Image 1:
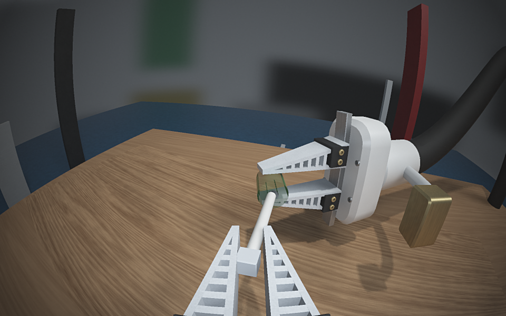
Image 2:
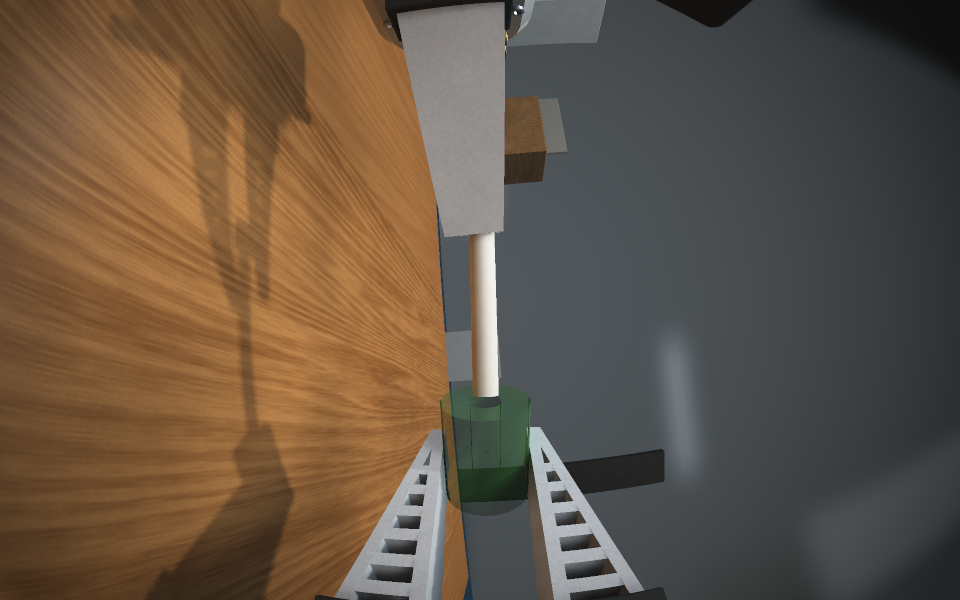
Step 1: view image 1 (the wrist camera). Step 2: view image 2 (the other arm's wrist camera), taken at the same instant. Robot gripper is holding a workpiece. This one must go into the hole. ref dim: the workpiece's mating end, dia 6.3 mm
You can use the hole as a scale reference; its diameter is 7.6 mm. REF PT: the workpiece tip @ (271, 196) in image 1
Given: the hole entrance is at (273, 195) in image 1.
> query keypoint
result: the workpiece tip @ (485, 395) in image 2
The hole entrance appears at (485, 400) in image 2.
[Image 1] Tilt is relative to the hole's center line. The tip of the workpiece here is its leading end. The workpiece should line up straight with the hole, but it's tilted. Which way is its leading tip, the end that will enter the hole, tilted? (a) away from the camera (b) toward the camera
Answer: a

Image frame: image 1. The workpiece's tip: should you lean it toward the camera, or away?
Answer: toward
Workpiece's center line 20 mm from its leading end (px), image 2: (483, 313)

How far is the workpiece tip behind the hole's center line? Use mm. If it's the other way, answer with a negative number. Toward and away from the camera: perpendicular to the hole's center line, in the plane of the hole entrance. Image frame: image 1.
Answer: -0.4

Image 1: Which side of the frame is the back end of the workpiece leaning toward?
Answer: Left

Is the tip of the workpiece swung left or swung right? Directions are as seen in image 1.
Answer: It's swung right.
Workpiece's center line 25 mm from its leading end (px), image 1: (264, 216)
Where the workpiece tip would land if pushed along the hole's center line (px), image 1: (271, 195)
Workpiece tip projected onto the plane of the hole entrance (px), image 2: (485, 398)
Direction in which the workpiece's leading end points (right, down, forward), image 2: [0.02, 1.00, -0.09]

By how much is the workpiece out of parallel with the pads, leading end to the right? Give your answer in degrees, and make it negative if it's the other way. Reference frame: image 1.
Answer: 14
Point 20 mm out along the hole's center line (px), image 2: (483, 320)

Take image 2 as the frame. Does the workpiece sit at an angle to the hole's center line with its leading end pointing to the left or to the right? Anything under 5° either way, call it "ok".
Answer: ok
